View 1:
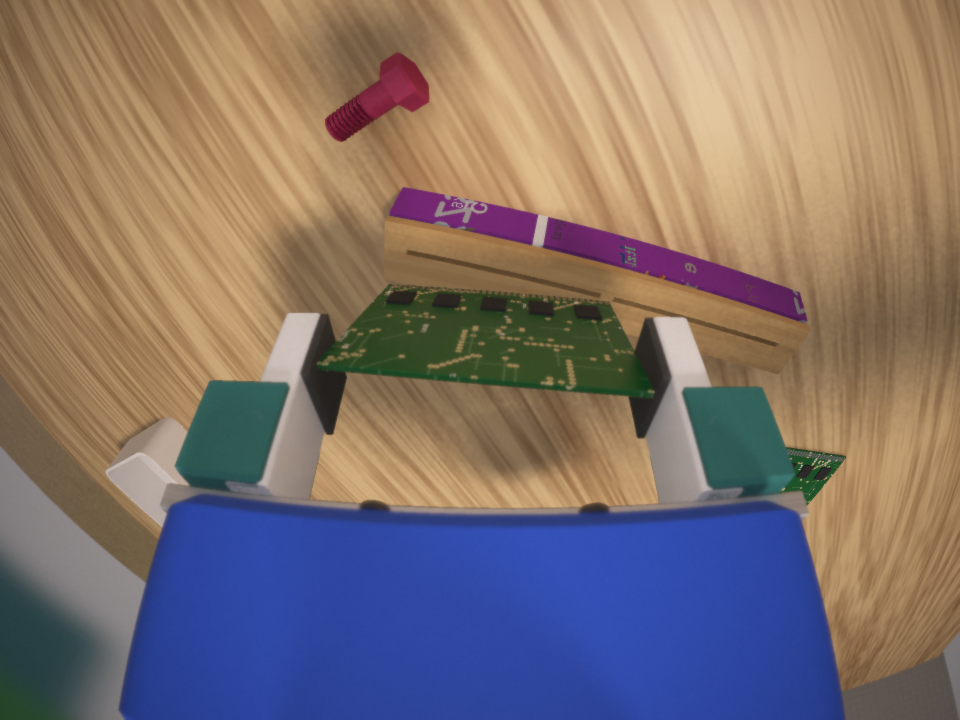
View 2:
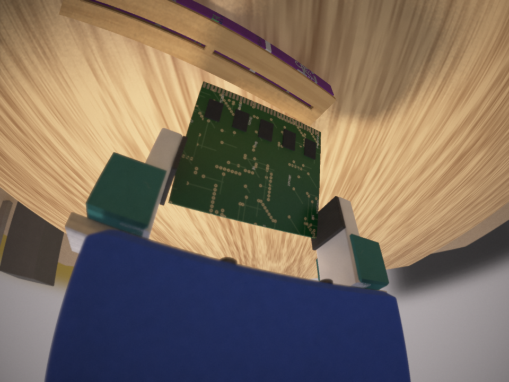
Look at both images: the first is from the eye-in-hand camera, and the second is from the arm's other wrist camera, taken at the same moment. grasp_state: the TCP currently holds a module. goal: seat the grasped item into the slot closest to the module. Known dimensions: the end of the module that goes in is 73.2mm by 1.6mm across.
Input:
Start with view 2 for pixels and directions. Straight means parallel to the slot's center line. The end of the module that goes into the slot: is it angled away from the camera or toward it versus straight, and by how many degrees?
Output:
Toward the camera, 12.8°

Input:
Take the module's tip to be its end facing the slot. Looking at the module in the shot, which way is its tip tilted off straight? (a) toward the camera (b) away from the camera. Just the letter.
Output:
a

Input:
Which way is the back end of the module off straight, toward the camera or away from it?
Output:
Away from the camera, by 12.8°.

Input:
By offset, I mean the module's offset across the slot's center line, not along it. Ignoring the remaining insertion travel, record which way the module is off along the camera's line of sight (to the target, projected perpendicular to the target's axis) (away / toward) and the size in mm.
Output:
Away, 3.7 mm

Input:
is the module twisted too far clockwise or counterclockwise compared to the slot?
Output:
counterclockwise

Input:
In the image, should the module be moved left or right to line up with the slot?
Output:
Right

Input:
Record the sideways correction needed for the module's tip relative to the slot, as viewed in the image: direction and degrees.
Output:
Left, 18.0°

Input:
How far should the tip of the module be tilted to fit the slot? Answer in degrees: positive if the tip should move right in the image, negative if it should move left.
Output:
-18.0°
